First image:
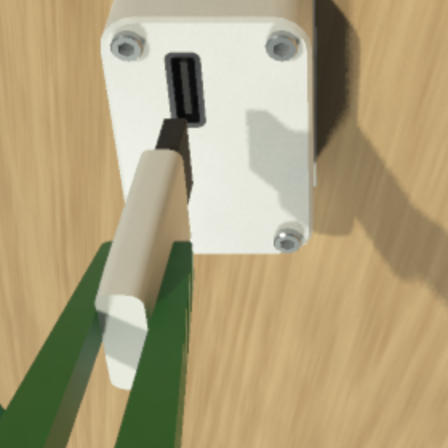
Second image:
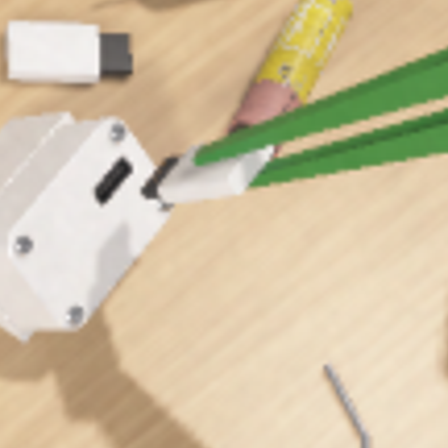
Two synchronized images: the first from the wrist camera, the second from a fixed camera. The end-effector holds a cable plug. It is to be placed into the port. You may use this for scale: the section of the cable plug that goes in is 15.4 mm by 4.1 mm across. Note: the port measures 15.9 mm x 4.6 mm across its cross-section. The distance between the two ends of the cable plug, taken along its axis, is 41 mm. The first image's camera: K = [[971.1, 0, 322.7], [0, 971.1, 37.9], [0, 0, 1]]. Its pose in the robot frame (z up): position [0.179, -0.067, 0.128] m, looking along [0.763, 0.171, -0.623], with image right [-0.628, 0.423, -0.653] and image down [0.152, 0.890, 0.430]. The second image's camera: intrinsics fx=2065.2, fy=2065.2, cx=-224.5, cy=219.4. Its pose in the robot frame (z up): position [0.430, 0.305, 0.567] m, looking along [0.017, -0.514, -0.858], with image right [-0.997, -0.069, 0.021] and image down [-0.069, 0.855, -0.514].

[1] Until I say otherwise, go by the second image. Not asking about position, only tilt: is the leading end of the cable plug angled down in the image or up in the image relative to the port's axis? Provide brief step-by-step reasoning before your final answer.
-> Leading end at (155, 178)
30 mm back along its center line: (224, 168)
If it were straight, that would be at (227, 172)
The difference has a component of 4.8 px up in the image
At about 3.49 px/mm, that's 4.8 / 3.49 = 1.4 mm
Its back end leans asin(1.4 / 30) = 3° that way, so its leading end points down in the image
=> down
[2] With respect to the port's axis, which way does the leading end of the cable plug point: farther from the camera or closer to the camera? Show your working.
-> If it were straight, the cable plug would be seen about 43° from end-on
It's seen about 41° from end-on
Its back end leans 43 - 41 = 2° closer to the camera, so its leading end points farther from the camera
=> farther
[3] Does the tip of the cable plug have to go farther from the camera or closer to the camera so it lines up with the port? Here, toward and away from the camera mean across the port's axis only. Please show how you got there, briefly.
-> The second image: leading end at (155, 178), port at (112, 180)
The first image: leading end at (179, 151), port at (185, 90)
Let g be the gap along the axis, d the offset away from the second image's camera, and s the offset downward in the second image
s ≈ 0.5 mm
In the second image it looks 12.6 mm out along the axis: 0.66 g + 0.75 d = 12.6
In the first image it looks 10.7 mm out along the axis: 0.62 g - 0.71 d + 0.33 s = 10.7
Solving: g = 18.0 mm, d = 0.9 mm
=> closer
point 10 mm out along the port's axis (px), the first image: (179, 124)
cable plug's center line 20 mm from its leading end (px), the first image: (156, 234)
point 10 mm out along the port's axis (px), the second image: (134, 178)
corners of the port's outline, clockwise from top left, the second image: (123, 157), (130, 169), (102, 203), (94, 192)
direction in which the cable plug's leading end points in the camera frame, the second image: [-0.50, 0.08, 0.86]
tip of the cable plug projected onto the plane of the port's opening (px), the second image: (115, 182)
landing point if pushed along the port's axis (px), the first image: (190, 89)
